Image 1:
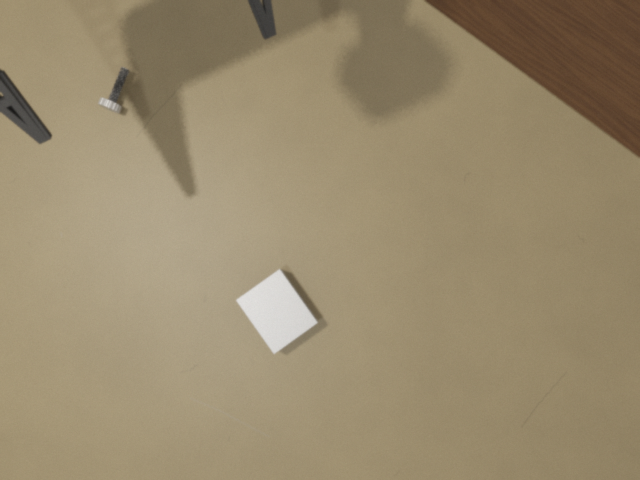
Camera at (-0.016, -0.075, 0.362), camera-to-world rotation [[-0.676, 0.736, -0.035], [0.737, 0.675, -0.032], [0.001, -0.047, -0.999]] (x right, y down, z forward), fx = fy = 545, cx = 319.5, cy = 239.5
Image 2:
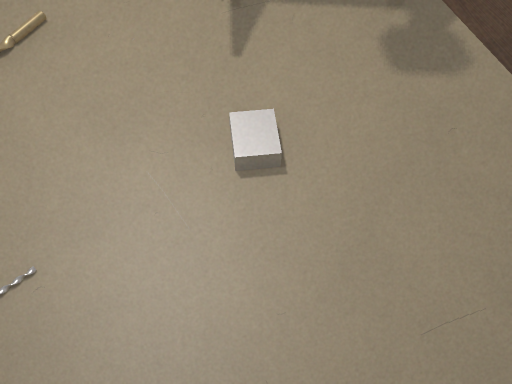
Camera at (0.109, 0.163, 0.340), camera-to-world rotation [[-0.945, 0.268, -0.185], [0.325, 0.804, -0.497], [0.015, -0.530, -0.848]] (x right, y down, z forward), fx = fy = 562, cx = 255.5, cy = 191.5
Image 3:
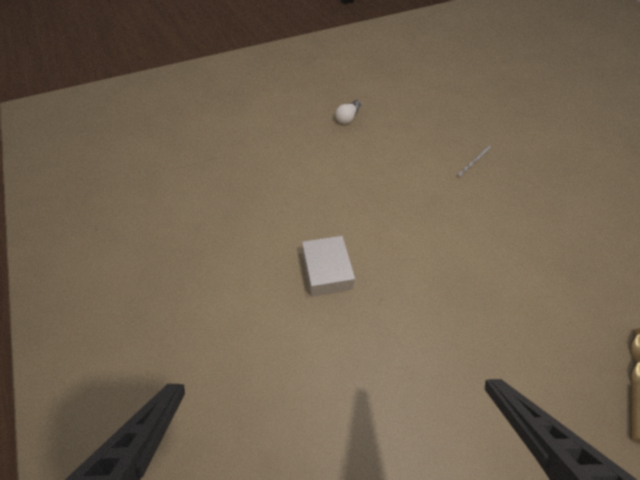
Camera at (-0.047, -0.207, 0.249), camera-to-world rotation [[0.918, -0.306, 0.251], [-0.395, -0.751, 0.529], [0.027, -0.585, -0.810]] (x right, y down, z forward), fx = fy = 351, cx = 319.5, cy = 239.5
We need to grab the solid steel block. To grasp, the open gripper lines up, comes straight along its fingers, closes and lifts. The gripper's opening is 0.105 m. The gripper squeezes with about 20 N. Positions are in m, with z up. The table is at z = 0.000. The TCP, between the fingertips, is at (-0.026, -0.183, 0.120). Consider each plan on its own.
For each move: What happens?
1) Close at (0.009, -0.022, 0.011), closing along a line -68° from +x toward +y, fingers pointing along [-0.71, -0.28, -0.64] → A finger hits the solid steel block on the way in.
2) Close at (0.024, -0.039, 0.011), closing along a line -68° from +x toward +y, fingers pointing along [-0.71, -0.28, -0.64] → A finger catches its edge, and pushes it aside.
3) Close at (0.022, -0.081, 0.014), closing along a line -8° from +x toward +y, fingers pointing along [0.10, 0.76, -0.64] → It's held firmly, and lifts cleanly.
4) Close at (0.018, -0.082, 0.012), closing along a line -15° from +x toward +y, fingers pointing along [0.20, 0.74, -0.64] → It's held firmly, and lifts cleanly.
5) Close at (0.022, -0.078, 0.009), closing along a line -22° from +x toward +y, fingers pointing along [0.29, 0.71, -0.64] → It's held firmly, and lifts cleanly.
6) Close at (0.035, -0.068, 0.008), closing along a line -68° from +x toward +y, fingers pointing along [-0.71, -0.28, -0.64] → It slips out as the fingers close.
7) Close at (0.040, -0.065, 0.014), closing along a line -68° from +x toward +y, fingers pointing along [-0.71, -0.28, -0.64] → It slips out as the fingers close.
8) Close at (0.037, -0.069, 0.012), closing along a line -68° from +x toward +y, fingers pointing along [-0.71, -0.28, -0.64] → It slips out as the fingers close.
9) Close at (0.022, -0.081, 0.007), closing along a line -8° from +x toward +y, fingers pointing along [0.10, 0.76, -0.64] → It's held firmly, and lifts cleanly.
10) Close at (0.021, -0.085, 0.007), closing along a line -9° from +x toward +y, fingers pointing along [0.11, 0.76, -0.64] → It's held firmly, and lifts cleanly.
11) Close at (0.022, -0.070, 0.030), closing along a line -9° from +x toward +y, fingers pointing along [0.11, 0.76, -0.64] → The fingers miss it, and close on air.
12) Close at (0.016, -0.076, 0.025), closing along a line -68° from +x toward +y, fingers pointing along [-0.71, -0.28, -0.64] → The fingers miss it, and close on air.
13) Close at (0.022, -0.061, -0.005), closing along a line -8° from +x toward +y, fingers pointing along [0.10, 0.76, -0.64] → A finger hits the table on the way in.
